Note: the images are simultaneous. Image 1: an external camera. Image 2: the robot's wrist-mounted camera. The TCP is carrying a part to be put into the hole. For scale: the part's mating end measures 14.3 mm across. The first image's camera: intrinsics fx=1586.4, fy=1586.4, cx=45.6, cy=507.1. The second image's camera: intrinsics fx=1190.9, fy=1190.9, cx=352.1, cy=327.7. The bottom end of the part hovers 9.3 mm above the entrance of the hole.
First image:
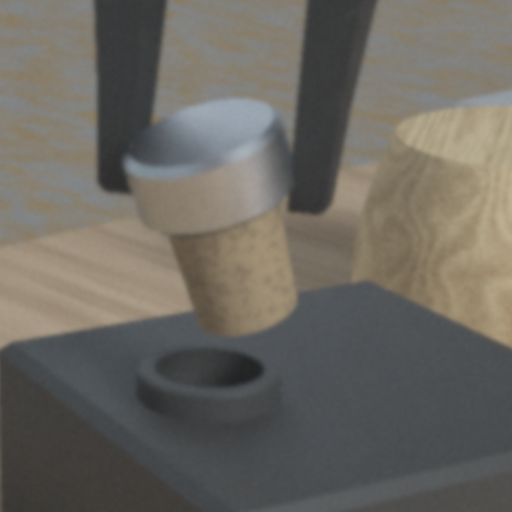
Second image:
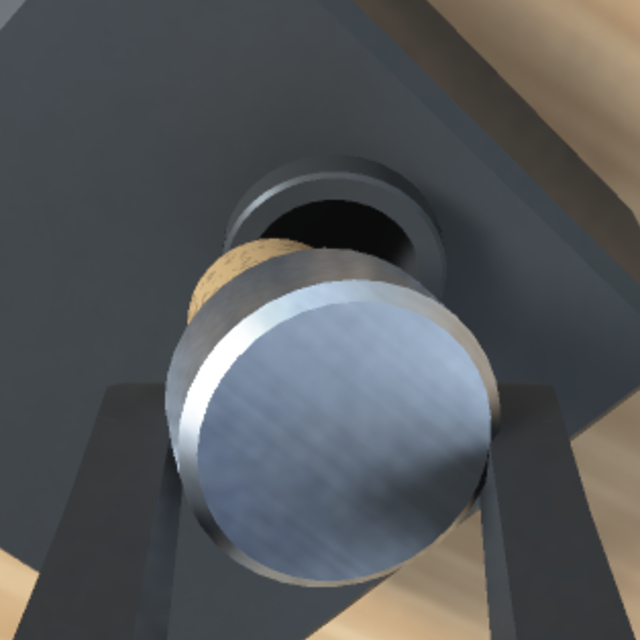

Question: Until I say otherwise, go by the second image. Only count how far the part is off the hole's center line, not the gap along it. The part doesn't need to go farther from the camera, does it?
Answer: Yes, it does.

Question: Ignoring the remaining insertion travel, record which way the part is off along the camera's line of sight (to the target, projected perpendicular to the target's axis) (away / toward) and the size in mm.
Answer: Toward, 1.3 mm
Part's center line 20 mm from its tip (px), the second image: (329, 415)
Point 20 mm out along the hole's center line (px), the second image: (337, 413)
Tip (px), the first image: (246, 309)
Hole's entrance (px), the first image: (209, 367)
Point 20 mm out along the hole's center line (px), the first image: (214, 221)
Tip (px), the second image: (271, 319)
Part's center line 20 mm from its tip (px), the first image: (210, 169)

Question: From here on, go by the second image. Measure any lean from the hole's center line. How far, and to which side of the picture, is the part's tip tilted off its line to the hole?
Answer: 12.3° to the left

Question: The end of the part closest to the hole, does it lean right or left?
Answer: It leans left.
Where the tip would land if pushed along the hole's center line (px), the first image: (243, 375)
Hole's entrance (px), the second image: (334, 277)

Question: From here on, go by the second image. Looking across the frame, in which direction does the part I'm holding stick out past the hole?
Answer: To the left.

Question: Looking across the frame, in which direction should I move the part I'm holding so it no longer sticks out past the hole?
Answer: To the right.

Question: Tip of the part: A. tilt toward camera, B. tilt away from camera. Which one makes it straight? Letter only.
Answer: A
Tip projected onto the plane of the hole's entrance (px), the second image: (274, 263)

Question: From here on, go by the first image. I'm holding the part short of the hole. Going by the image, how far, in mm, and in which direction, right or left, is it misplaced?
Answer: 4.6 mm, right
